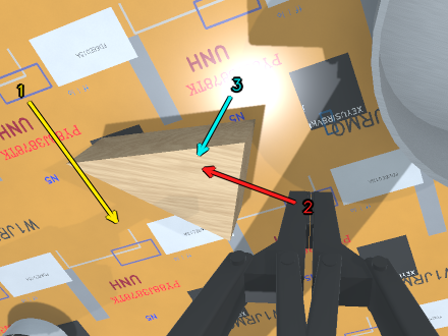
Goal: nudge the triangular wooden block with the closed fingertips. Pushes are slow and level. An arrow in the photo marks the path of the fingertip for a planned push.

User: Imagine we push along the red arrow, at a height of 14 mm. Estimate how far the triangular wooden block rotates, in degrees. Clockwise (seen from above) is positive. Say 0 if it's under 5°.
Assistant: 0

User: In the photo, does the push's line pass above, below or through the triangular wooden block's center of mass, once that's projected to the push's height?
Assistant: Through it

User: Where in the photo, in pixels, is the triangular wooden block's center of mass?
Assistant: [191, 169]

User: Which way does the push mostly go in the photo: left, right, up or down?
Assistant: left
